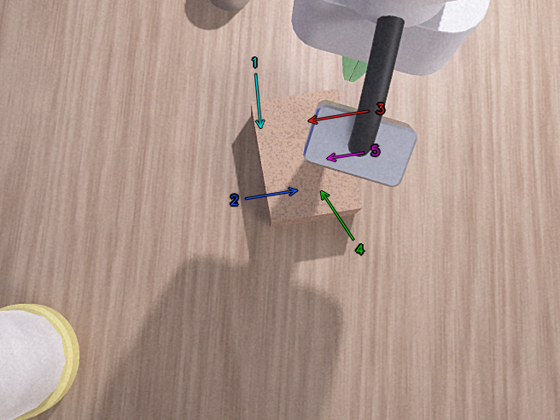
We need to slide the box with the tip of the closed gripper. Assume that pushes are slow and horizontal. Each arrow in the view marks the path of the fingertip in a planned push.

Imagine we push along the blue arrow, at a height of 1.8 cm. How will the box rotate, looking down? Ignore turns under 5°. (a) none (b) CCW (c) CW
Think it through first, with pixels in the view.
The push goes from (246, 198) to (296, 190).
In the view, it goes mostly right.
The center of mass is at (303, 158).
The push's line passes below the center of mass.
Pushing right, below the center of mass, turns it counterclockwise.
Answer: b
